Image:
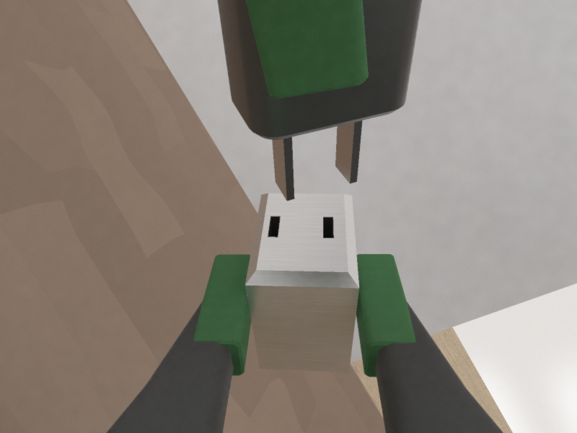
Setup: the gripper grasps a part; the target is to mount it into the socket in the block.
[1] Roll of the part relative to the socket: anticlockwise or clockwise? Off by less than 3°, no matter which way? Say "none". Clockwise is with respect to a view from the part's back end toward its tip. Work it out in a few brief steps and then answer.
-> Across its tip, its midline runs from (280, 192) to (349, 174)
Matched to the socket, that would run from (278, 183) to (353, 183)
So it's rolled about 25° anticlockwise
So: Anticlockwise
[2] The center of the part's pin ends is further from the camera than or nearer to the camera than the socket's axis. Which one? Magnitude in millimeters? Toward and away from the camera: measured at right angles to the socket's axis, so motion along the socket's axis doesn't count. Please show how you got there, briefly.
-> Tip at (315, 183), socket at (301, 226)
Gap along the axis ≈ 18.1 mm
Pushed straight in, it lands at (315, 248)
Its miss has a component of 22.3 px nearer to the camera
Scale that way ≈ 3.11 px/mm
Offset = 22.3 / 3.11 = 7.2 mm
So: Nearer, 7.2 mm
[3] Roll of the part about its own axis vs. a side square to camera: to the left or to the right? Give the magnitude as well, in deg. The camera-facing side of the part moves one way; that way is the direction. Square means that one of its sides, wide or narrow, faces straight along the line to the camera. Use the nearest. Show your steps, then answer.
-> Across its tip, its midline runs from (280, 192) to (349, 174)
Square to the camera, that would run from (278, 183) to (353, 183)
So it's rolled about 24° to the right
So: Right, 24°
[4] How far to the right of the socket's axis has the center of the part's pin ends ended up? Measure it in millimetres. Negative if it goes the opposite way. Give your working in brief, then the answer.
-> Tip at (315, 183), socket at (301, 226)
Gap along the axis ≈ 18.1 mm
Pushed straight in, it lands at (315, 248)
Its miss has a component of 14.0 px to the right
Scale that way ≈ 4.4 px/mm
Offset = 14.0 / 4.4 = 3.2 mm
So: 3.2
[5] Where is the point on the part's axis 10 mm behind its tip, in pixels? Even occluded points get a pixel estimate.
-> (316, 137)
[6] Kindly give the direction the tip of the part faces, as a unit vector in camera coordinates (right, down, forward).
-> [0.04, 0.74, 0.67]
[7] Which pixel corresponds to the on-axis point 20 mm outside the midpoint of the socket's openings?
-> (299, 154)
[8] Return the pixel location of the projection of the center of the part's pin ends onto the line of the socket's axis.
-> (299, 162)
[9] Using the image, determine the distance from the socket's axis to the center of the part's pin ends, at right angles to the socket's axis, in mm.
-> 7.8 mm
